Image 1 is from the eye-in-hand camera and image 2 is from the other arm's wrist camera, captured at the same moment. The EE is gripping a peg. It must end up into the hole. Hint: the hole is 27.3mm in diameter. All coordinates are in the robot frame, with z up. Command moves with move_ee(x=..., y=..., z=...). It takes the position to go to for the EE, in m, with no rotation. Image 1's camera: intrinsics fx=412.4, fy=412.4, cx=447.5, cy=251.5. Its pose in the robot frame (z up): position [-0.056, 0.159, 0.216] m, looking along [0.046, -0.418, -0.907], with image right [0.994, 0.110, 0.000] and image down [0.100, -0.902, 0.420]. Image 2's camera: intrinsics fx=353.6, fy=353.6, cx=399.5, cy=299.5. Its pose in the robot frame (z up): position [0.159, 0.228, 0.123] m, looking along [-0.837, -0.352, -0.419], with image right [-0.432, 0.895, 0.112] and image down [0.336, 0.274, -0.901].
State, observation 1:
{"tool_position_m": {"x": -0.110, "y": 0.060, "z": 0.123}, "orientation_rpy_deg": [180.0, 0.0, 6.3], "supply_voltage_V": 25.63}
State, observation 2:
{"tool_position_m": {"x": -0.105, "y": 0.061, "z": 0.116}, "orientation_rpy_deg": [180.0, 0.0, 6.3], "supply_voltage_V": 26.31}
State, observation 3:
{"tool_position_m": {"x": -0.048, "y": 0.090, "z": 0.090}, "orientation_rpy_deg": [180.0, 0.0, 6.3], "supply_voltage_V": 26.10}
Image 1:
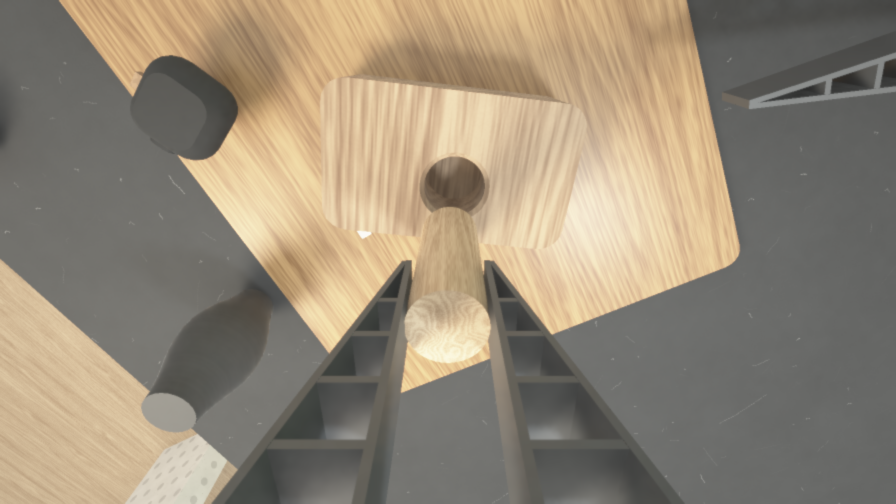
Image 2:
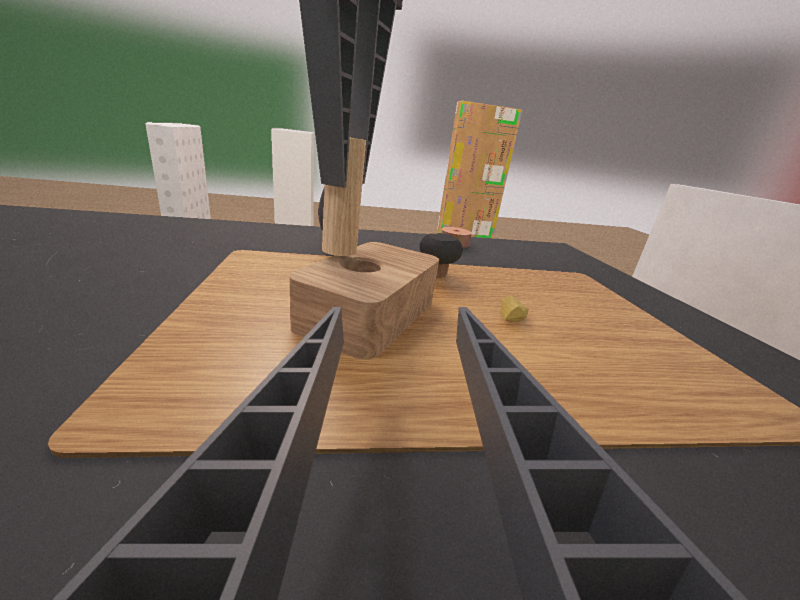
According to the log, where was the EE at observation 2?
{"x": -0.105, "y": 0.061, "z": 0.116}
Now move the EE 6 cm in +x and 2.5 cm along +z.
move_ee(x=0.012, y=0.090, z=0.115)
